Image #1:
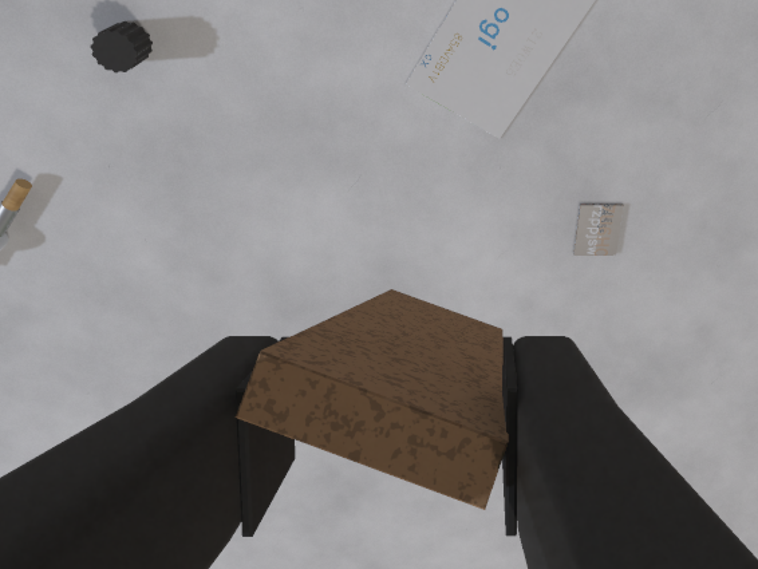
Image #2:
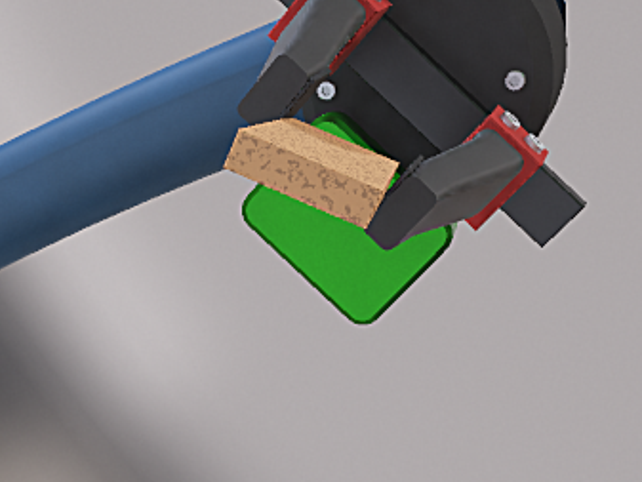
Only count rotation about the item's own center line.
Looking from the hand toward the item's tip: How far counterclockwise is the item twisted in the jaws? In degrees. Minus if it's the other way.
-19
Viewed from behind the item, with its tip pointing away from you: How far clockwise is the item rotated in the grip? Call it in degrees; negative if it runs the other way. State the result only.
+19
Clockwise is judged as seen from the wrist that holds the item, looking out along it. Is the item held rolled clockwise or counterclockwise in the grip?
Clockwise
